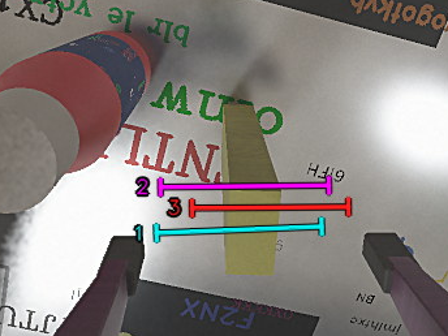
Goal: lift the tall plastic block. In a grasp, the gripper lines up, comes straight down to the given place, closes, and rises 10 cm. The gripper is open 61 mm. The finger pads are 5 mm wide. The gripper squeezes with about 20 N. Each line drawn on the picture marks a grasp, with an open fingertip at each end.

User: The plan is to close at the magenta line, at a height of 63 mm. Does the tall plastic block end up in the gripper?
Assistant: Yes.
